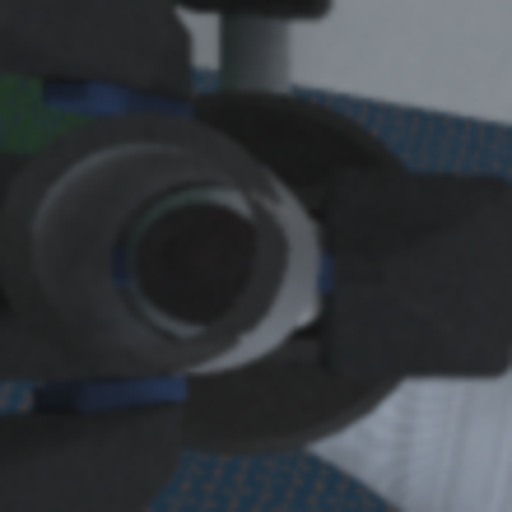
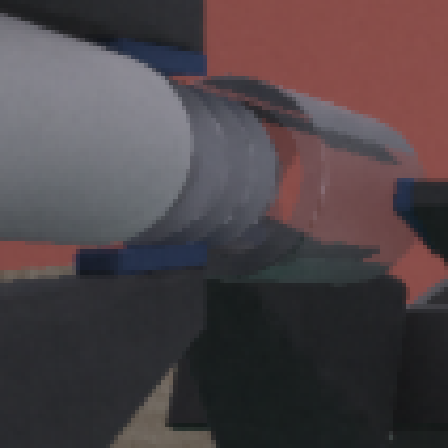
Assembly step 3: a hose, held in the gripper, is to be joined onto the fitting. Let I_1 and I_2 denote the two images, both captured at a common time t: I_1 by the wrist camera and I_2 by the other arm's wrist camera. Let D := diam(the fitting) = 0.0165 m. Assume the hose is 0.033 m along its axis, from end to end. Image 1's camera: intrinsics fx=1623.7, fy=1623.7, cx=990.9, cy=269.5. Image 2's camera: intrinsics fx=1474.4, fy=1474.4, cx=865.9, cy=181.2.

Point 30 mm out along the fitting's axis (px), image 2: [324, 197]
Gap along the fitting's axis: 0.001 m
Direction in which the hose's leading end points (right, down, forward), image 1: [-0.32, 0.04, 0.95]

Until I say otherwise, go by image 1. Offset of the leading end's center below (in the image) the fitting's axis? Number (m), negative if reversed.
0.000
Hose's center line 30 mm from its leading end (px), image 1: [152, 246]
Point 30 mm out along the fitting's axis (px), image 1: [152, 260]
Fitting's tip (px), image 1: [203, 264]

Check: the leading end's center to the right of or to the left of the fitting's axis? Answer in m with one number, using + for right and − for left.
0.000
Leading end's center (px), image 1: [202, 263]
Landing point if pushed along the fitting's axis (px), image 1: [203, 263]
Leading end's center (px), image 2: [224, 176]
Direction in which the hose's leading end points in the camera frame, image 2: [-0.04, -0.08, -1.00]
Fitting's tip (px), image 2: [221, 175]

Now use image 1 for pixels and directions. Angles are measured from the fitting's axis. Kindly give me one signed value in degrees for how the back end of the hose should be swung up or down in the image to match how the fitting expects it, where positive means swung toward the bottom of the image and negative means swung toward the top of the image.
+2.1°

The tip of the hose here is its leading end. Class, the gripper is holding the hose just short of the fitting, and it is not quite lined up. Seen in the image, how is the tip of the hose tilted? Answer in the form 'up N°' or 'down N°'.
down 2.1°
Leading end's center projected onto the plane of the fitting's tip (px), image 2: [222, 176]
